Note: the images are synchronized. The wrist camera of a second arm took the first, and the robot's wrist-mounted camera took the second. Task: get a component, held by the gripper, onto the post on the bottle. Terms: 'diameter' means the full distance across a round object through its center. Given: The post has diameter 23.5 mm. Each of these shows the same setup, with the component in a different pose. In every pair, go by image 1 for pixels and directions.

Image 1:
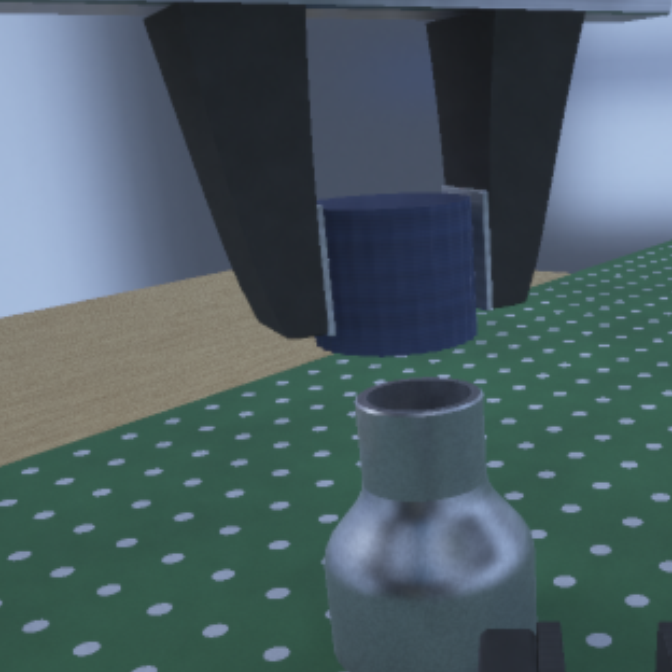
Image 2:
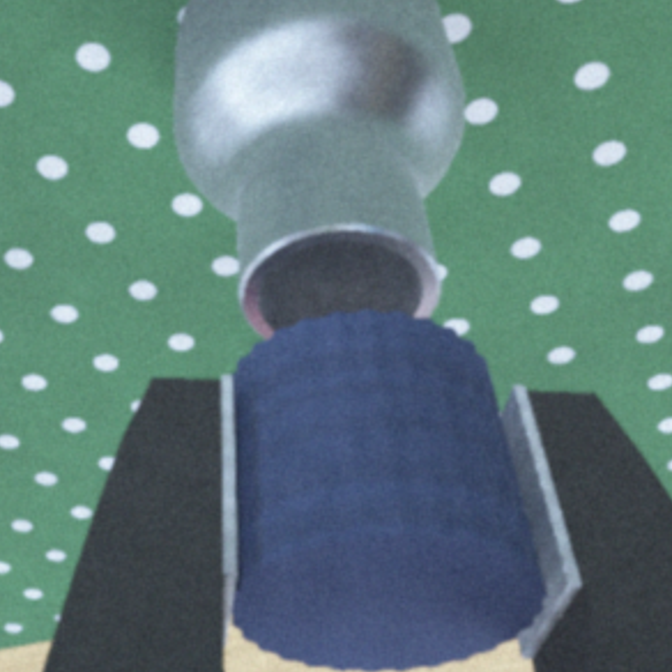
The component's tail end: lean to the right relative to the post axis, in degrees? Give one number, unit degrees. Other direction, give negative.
0
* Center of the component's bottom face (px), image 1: (397, 336)
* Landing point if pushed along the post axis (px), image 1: (401, 390)
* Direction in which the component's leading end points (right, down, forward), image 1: [0.03, 0.93, 0.35]
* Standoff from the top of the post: 10.2 mm

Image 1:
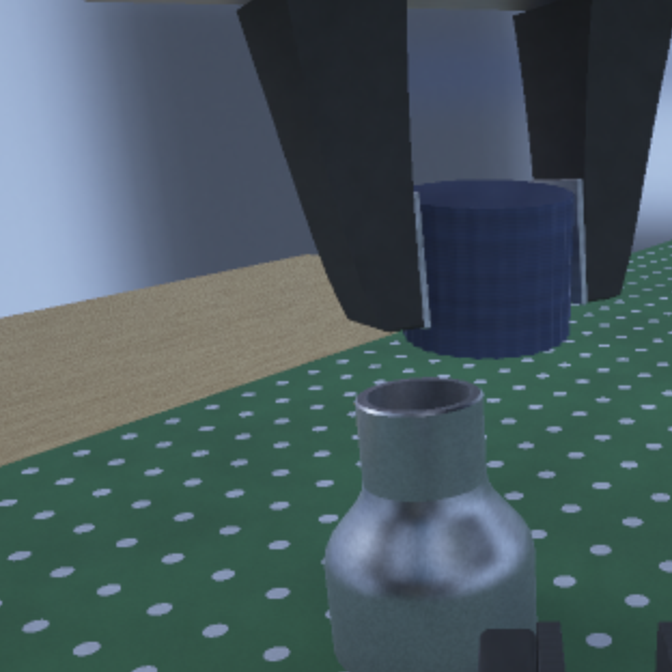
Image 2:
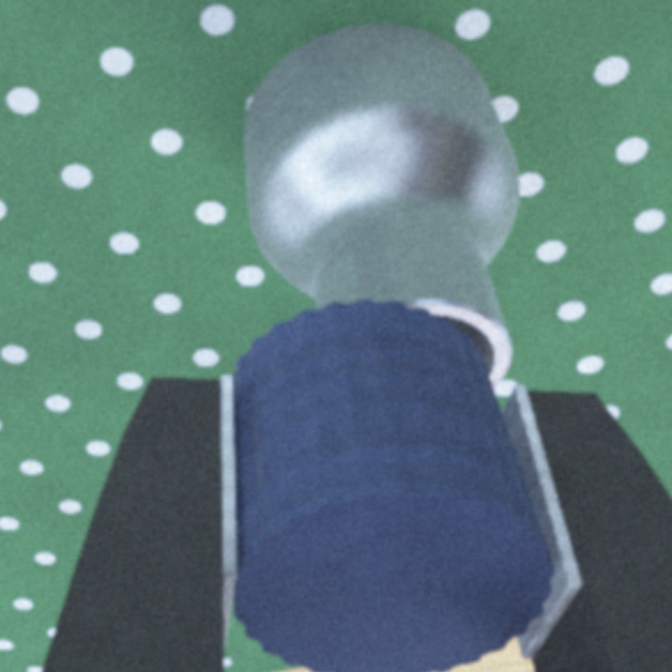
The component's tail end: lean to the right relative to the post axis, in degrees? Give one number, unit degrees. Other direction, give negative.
2
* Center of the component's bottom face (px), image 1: (486, 332)
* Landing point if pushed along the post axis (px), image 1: (489, 394)
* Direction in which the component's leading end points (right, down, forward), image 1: [-0.01, 0.91, 0.42]
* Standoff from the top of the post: 11.6 mm

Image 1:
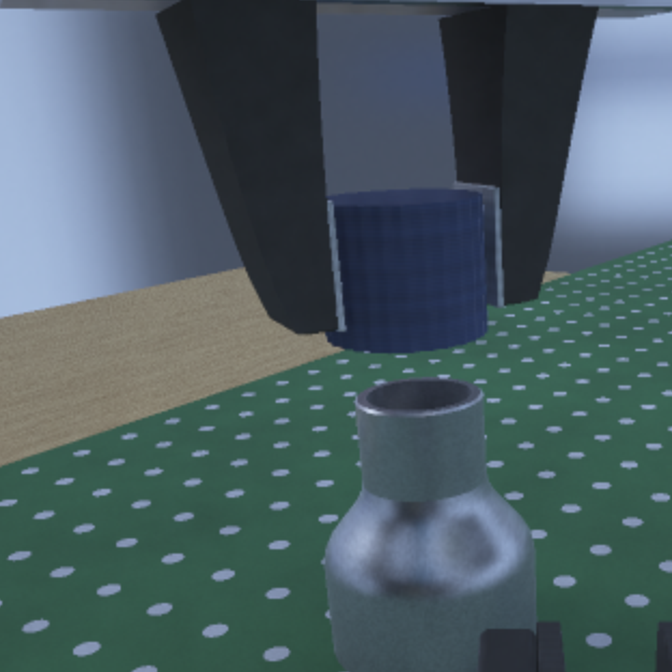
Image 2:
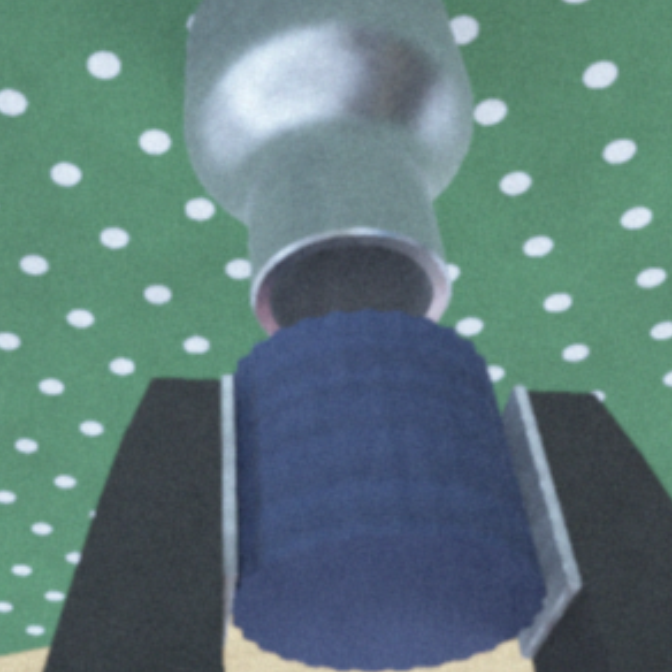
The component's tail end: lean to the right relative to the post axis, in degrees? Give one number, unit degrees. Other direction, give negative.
0
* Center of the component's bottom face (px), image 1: (407, 332)
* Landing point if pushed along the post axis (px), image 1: (412, 390)
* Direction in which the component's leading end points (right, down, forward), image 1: [0.03, 0.93, 0.36]
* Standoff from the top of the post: 10.9 mm

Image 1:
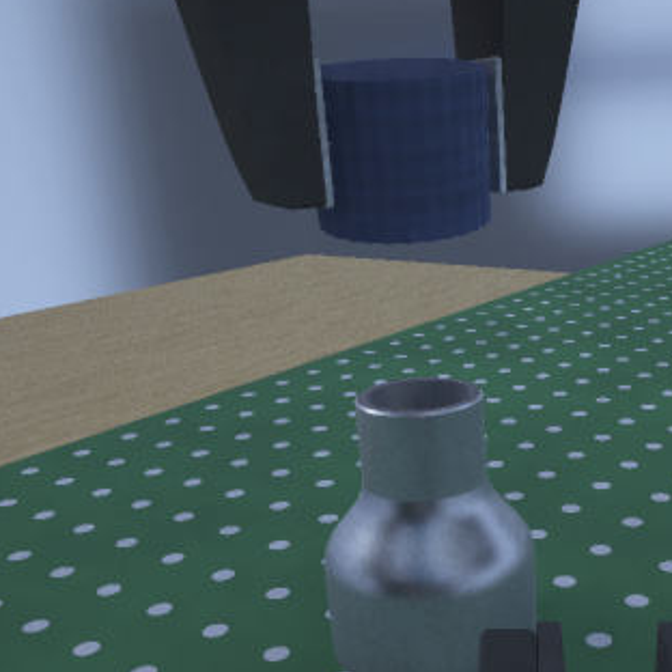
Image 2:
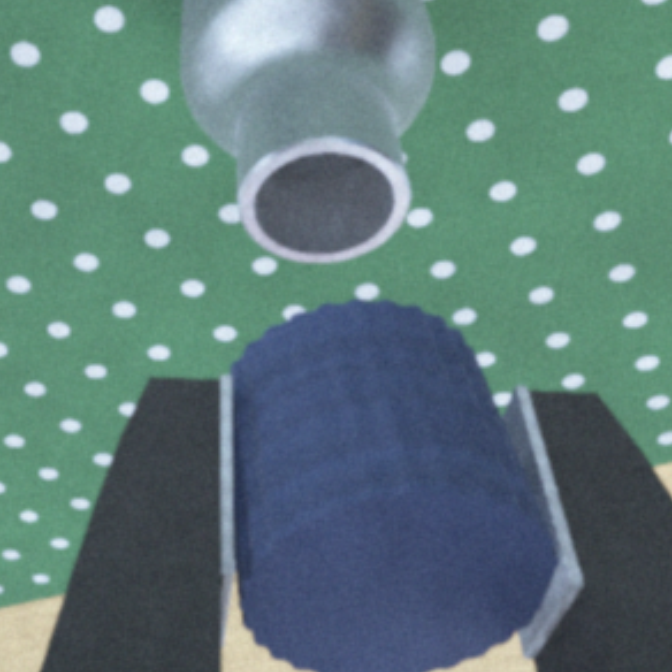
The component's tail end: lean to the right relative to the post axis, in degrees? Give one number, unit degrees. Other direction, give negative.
0
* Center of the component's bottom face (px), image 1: (405, 219)
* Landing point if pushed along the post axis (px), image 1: (418, 394)
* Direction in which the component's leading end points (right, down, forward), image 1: [0.02, 0.87, 0.49]
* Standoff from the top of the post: 31.2 mm
